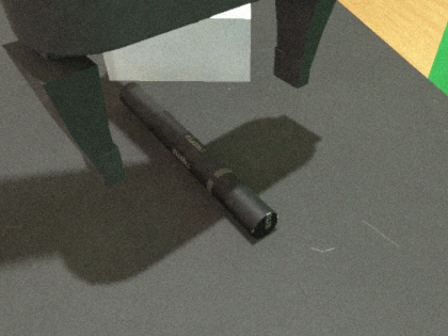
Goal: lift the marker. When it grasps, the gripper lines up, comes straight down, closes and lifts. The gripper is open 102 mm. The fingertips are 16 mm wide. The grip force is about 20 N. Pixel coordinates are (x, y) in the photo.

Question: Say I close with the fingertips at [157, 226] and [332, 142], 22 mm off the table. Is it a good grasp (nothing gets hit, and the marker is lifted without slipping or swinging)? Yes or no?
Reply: No
